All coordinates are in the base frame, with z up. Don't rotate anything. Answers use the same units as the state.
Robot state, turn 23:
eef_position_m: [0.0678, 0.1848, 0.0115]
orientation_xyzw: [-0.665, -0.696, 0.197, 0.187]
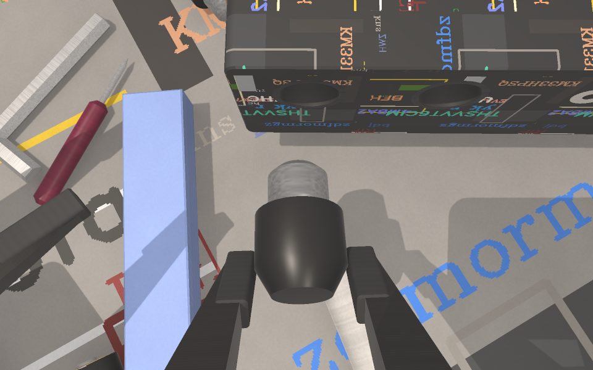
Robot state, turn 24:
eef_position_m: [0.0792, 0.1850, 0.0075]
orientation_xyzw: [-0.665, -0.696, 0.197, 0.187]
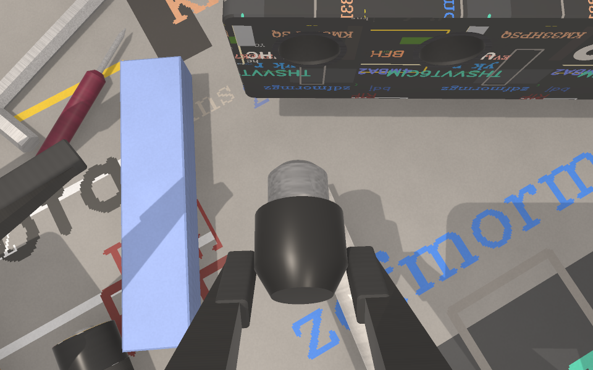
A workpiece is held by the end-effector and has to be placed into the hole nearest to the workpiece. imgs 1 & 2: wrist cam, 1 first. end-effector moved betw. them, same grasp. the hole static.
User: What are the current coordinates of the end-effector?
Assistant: [0.0792, 0.1850, 0.0075]
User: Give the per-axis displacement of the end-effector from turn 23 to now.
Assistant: [0.0114, 0.0002, -0.0040]
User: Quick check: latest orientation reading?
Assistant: [-0.665, -0.696, 0.197, 0.187]
